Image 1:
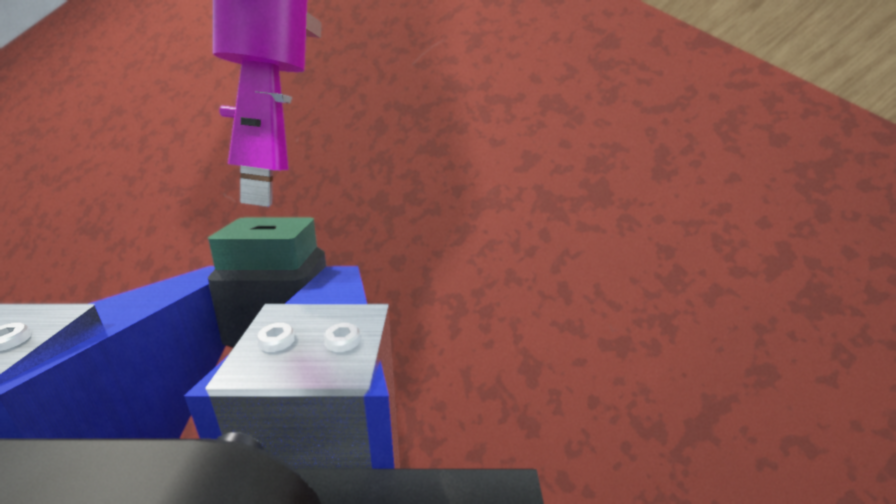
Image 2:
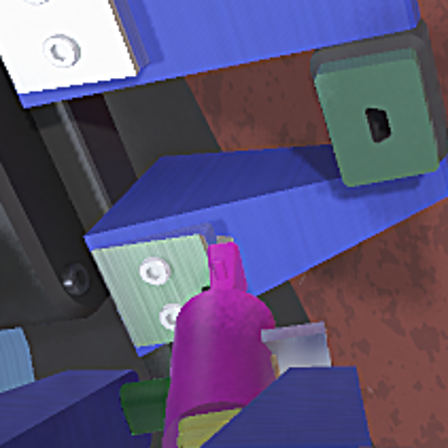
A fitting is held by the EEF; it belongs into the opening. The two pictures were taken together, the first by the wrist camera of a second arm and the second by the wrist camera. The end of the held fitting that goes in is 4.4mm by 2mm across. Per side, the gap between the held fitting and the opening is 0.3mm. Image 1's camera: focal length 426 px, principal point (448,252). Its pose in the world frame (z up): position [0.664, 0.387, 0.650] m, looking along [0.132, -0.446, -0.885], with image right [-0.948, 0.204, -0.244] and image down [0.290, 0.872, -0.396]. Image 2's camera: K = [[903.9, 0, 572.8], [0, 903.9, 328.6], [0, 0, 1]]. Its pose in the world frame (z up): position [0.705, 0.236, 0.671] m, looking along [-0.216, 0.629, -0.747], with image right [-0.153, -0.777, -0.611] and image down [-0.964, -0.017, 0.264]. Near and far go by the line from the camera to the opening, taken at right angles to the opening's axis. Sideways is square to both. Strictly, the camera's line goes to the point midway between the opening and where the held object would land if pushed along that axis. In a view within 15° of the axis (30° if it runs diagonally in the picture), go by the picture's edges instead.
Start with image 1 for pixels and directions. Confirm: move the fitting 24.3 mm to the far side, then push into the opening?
Not yet. Tilt the fitting's tail end 9.4° left and 4.2° to the near side, pivoting on its tip. Roll it 7.7° counterclockwise, as seen from its tail end. Then make that move, and slide it straight in.
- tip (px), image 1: (258,203)
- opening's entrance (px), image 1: (264,227)
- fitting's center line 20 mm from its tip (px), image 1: (260,54)
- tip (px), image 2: (228,248)
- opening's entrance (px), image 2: (378,124)
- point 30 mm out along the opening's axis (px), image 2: (366,207)
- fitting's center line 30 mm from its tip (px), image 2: (224,386)
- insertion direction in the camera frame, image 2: [-0.14, -0.50, 0.86]
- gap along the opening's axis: 10.7 mm
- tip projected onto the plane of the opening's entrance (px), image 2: (242,217)
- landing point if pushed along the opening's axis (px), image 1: (269,271)
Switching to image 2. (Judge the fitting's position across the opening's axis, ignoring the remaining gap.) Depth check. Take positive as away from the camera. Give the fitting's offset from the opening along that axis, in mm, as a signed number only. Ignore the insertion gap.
+20.0
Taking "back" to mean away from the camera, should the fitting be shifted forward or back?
forward
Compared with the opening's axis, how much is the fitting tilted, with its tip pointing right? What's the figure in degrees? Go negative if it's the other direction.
-10.1
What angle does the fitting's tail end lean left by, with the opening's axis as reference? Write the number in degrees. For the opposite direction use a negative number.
-10.1
